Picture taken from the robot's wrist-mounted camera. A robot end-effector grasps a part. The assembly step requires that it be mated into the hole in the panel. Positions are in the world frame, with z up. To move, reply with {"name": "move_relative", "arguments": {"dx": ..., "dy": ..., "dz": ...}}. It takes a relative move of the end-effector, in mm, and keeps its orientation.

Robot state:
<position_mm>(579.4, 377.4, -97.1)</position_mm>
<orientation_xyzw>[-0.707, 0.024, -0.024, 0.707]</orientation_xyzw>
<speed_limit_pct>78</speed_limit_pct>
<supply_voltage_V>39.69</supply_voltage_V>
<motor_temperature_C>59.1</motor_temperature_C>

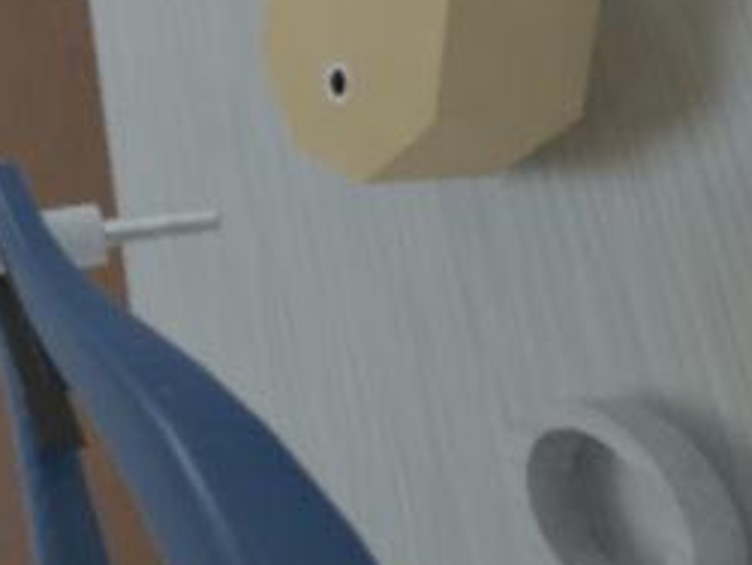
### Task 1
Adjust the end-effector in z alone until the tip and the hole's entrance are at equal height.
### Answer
{"name": "move_relative", "arguments": {"dx": 0.0, "dy": 0.0, "dz": -22.1}}
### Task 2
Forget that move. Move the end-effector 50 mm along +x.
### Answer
{"name": "move_relative", "arguments": {"dx": 50.0, "dy": 0.0, "dz": 0.0}}
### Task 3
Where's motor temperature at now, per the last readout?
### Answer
59.1 C
